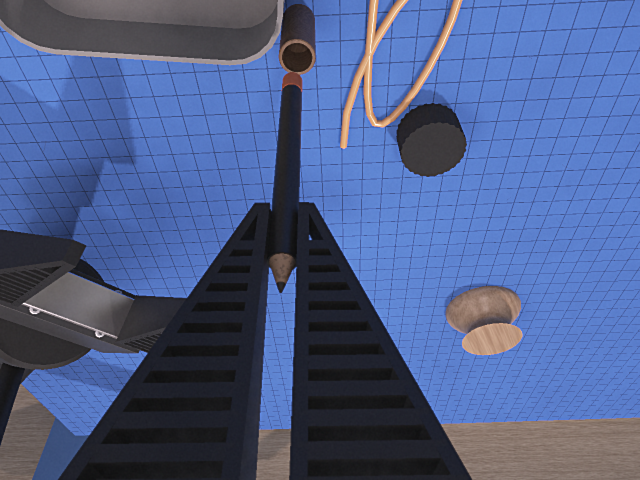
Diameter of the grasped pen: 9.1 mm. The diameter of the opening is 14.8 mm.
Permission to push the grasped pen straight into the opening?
Yes. It's lined up and straight, so slide it straight in.
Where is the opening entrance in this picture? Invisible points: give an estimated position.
[297, 57]
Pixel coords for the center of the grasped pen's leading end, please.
[292, 80]
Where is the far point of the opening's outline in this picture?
[296, 72]
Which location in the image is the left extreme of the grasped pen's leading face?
[284, 79]
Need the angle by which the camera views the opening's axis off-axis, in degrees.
25
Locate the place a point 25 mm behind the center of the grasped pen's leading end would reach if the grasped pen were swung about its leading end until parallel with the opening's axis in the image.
[291, 109]
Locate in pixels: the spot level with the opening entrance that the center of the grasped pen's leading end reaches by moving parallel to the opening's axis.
[293, 57]
